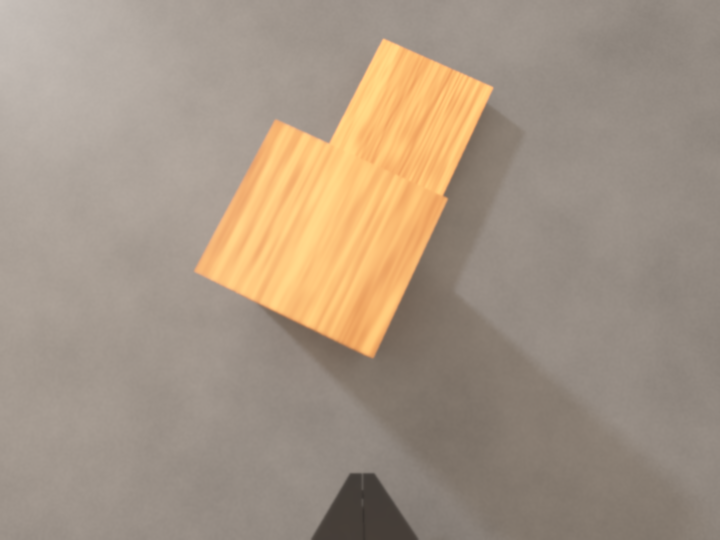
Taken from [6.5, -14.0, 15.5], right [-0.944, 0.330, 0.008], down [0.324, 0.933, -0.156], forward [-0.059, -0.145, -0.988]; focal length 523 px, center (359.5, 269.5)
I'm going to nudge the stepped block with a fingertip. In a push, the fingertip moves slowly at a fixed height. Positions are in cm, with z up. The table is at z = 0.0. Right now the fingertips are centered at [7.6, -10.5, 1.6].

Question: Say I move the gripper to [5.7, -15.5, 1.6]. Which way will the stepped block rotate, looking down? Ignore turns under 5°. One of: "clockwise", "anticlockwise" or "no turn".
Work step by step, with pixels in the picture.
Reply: The push goes from [362, 496] to [368, 286].
In the picture, it goes mostly up.
The center of mass is at [346, 234]. Projected to the push's height, it's at [347, 241].
The push's line passes right of the center of mass.
Pushing up, right of the center of mass, turns it counterclockwise.
Answer: anticlockwise

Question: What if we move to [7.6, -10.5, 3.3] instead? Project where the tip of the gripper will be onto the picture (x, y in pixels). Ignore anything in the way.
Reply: [363, 517]

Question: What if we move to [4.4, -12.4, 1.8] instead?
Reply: [455, 384]

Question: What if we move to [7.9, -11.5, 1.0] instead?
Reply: [337, 458]
